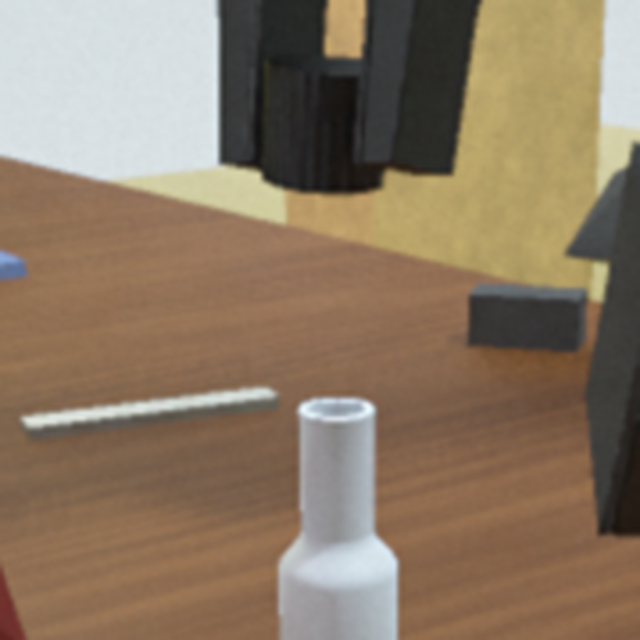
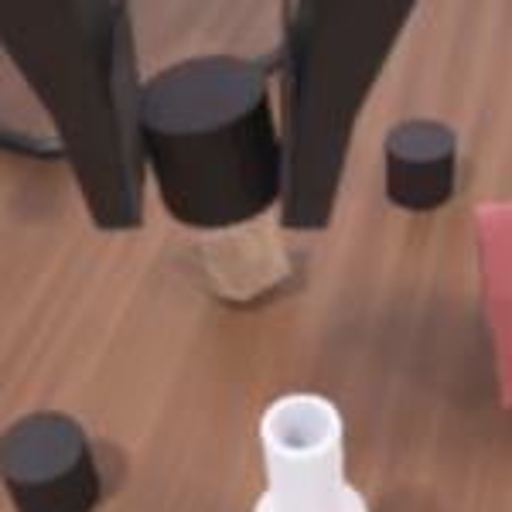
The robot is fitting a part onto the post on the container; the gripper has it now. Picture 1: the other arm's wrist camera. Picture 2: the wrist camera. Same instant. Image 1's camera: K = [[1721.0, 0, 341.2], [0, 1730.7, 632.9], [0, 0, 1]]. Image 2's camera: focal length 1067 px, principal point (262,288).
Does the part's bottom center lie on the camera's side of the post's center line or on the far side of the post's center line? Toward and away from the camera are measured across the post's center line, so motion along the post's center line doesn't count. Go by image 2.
Far side

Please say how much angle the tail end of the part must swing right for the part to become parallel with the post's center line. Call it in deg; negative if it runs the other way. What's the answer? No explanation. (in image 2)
5.0

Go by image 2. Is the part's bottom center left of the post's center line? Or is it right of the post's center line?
Left

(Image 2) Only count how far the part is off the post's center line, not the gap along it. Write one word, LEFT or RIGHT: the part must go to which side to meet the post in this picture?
RIGHT

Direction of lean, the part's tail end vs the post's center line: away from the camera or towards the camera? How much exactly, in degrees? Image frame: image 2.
0.7 degrees away
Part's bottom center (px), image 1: (323,181)
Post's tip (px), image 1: (336,408)
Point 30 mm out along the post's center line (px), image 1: (334,199)
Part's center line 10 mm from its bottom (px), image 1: (327,102)
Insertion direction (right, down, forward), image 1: [0.01, 0.92, 0.40]
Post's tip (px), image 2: (300,425)
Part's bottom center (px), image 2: (223,187)
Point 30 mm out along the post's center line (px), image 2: (285,273)
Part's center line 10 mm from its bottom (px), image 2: (207,124)
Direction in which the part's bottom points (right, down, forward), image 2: [0.18, 0.71, 0.69]
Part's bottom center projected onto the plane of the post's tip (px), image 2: (249,365)
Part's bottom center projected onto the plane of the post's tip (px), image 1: (326,436)
